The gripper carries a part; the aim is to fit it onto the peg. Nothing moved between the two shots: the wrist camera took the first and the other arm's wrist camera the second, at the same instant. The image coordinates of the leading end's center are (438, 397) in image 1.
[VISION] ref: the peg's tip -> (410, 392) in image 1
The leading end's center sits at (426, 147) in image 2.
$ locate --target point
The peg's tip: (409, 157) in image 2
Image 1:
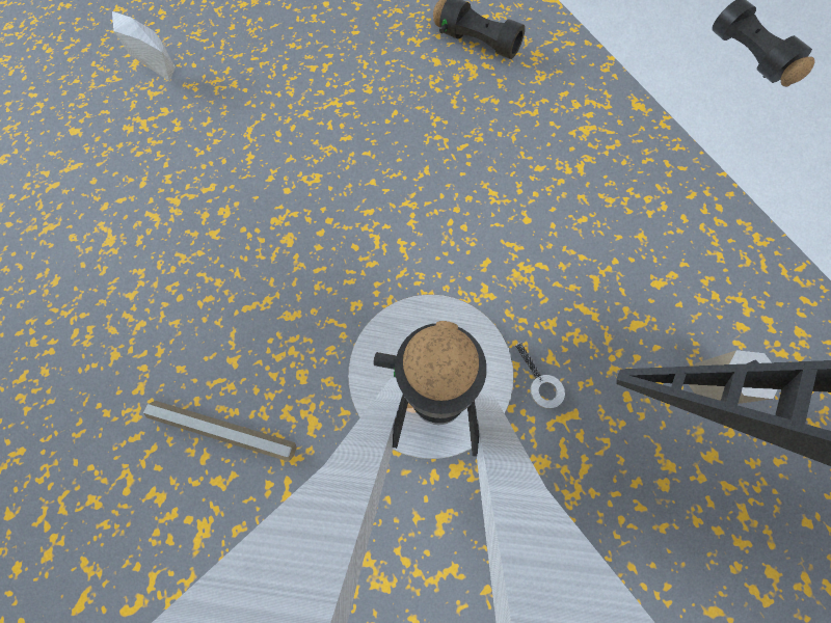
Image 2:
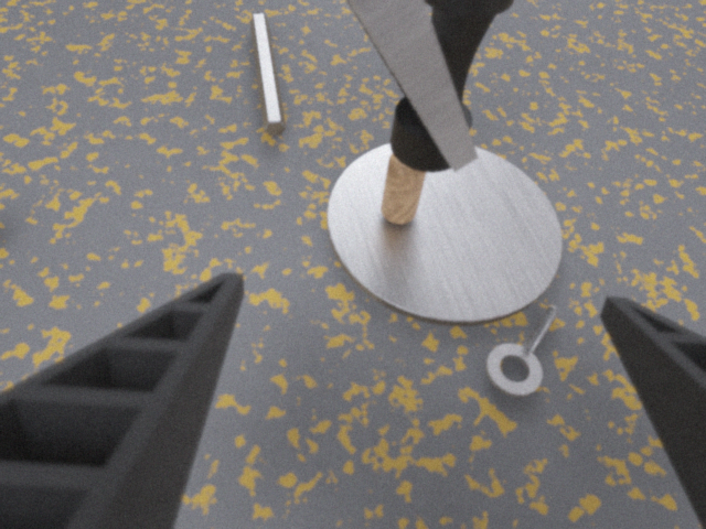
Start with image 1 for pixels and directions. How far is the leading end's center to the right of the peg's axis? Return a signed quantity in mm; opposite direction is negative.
12
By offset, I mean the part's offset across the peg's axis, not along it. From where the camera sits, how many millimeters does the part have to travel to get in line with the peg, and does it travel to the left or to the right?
12 mm, to the left
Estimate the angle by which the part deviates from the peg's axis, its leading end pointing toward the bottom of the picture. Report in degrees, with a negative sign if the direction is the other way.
0
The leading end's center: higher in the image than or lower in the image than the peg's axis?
lower
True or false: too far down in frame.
True
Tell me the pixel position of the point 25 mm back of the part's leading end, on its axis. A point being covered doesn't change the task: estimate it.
(438, 387)
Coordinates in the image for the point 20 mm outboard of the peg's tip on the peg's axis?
(406, 384)
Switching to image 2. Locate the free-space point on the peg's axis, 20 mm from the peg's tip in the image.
(419, 107)
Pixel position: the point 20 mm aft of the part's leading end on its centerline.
(440, 87)
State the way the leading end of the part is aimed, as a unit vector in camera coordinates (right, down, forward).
[-0.06, 0.59, 0.81]
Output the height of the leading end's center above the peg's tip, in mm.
16 mm
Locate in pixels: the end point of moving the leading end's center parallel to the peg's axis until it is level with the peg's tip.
(416, 186)
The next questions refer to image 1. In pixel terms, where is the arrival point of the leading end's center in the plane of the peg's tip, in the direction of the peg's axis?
(437, 401)
